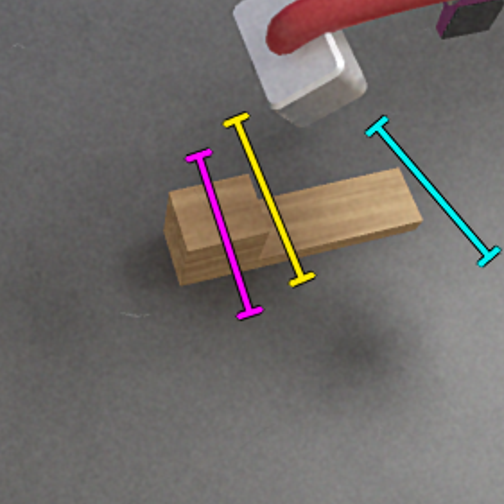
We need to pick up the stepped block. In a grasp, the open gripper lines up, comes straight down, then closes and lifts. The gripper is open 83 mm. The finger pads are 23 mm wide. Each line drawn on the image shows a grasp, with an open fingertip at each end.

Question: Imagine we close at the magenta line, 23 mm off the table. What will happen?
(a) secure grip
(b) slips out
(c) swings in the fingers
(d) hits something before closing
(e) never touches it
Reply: a
